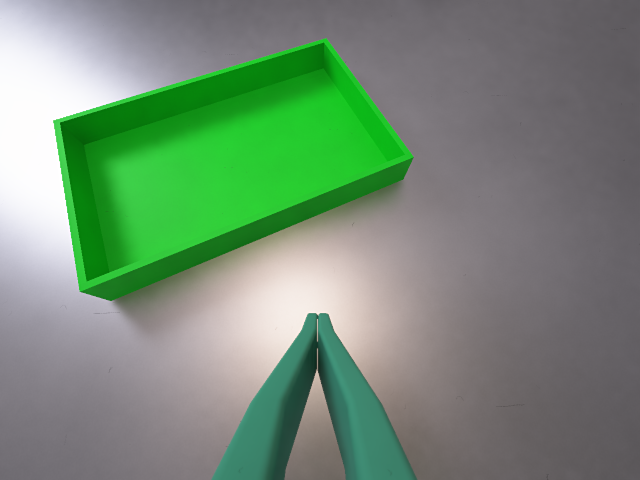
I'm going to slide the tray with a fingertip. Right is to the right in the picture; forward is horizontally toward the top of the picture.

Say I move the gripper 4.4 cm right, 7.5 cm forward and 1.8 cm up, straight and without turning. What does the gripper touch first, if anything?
Nothing
